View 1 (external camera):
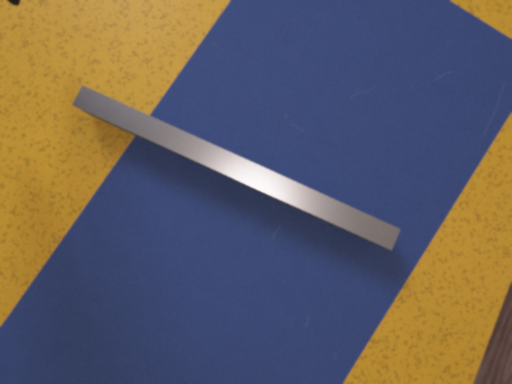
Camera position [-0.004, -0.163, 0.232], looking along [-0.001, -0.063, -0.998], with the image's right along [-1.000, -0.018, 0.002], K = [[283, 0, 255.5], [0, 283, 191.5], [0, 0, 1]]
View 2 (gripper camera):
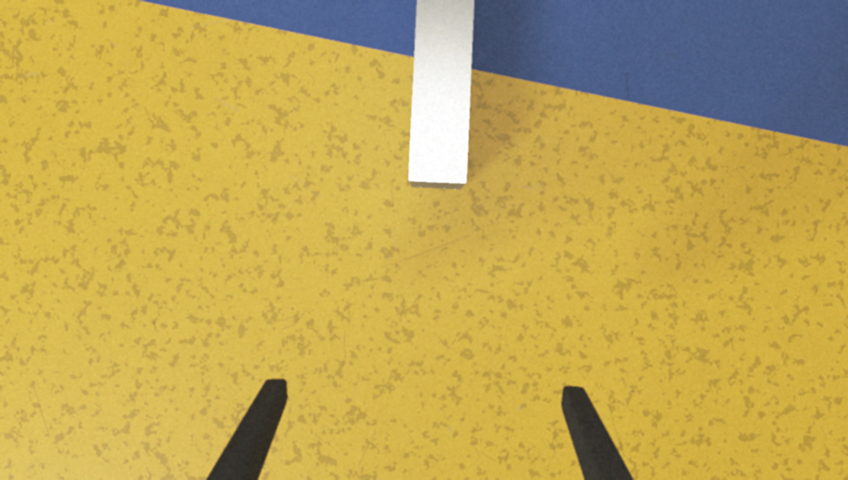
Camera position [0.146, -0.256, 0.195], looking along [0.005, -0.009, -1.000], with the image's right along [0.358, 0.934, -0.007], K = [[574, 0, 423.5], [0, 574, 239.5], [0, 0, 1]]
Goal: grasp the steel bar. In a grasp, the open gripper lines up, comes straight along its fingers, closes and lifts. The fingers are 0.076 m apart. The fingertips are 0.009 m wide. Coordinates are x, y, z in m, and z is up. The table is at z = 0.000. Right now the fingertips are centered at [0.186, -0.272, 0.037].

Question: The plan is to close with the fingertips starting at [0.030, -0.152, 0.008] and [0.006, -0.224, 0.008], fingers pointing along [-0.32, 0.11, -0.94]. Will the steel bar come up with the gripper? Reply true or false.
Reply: true
